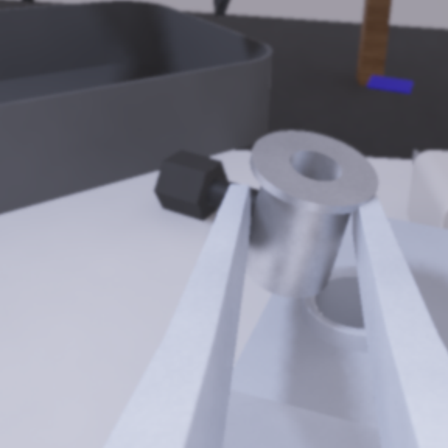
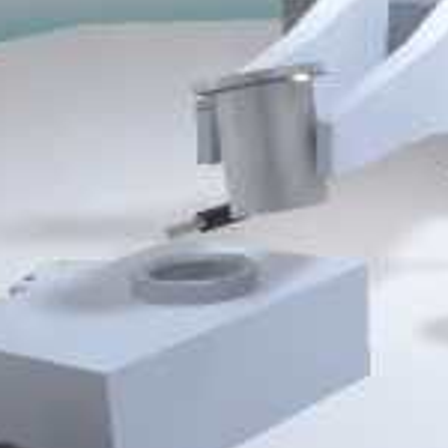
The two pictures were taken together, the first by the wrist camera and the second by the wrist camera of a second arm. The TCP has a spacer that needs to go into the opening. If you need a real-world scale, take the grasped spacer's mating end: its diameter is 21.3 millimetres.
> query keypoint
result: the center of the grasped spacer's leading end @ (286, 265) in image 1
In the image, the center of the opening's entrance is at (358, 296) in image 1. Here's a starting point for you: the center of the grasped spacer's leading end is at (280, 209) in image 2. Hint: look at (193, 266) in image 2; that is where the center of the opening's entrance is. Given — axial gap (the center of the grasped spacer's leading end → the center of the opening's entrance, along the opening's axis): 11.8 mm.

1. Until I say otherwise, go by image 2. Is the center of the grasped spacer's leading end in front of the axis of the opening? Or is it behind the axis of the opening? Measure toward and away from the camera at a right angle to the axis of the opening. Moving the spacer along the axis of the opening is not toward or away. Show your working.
Image 2: lower end at (280, 209), opening at (193, 266)
Image 1: lower end at (286, 265), opening at (358, 296)
Let g be the gap along the axis, d the offset away from image 2's camera, and s the offset to the right in image 2
s ≈ 19.5 mm
In image 2 it looks 10.7 mm out along the axis: 0.97 g + 0.25 d - 0.01 s = 10.7
In image 1 it looks 4.6 mm out along the axis: 0.82 g - 0.48 d - 0.31 s = 4.6
Solving: g = 11.8 mm, d = -2.1 mm
Answer: In front
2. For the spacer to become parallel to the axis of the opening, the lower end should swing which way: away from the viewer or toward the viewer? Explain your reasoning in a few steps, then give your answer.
If it were straight, the spacer would be seen about 78° from end-on
It's seen about 88° from end-on
Its top leans 88 - 78 = 10° away from the viewer, so its lower end points toward the viewer
Answer: Away
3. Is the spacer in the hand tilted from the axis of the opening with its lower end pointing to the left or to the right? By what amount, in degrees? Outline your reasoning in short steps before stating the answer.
Lower end at (280, 209)
20 mm back along its center line: (265, 114)
If it were straight, that would be at (275, 113)
The difference has a component of 9.9 px to the left
At about 4.79 px/mm, that's 9.9 / 4.79 = 2.1 mm
Its top leans asin(2.1 / 20) = 6° that way, so its lower end points to the right
Answer: 6° right
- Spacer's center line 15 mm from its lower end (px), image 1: (301, 213)
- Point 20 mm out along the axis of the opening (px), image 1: (366, 226)
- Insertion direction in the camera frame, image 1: [-0.08, 0.95, 0.29]
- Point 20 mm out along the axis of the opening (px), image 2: (186, 174)
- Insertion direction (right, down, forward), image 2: [0.05, 0.92, 0.38]
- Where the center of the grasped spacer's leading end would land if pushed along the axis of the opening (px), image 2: (283, 263)
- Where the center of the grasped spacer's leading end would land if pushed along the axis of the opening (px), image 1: (283, 307)
